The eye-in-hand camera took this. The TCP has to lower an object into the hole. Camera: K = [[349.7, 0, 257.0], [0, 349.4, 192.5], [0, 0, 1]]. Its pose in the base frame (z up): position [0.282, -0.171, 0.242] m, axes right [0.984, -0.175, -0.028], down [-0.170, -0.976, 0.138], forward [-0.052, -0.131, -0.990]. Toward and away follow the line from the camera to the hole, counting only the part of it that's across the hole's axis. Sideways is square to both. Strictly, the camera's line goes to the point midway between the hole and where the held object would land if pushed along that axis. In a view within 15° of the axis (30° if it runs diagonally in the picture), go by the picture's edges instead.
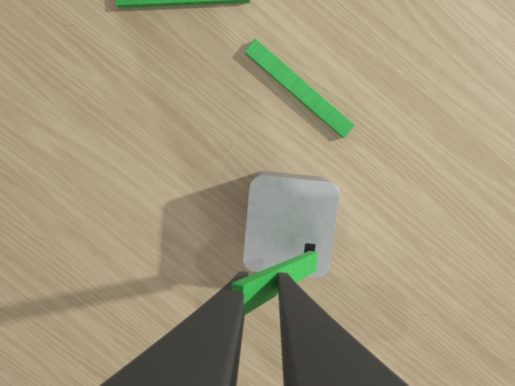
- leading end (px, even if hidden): (313, 260)
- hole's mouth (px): (309, 253)
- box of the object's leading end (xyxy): [308, 251, 317, 270]
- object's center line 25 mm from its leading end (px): (298, 268)
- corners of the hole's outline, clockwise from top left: (304, 242), (315, 244), (313, 263), (302, 262)
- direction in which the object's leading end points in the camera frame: [0.44, 0.02, 0.90]
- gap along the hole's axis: 16.2 mm
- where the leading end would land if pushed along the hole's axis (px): (309, 252)

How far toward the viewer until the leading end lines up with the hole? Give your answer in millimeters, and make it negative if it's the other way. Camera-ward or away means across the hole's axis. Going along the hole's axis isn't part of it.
-0.6

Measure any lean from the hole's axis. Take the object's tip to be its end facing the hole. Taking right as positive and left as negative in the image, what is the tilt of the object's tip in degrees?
20°

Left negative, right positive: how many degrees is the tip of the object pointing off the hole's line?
20°

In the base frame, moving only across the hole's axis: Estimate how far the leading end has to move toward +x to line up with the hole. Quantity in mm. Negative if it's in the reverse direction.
-0.3

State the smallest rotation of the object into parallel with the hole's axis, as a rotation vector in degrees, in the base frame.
[13, 23, 0]

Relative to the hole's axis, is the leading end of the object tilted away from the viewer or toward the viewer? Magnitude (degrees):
18° away
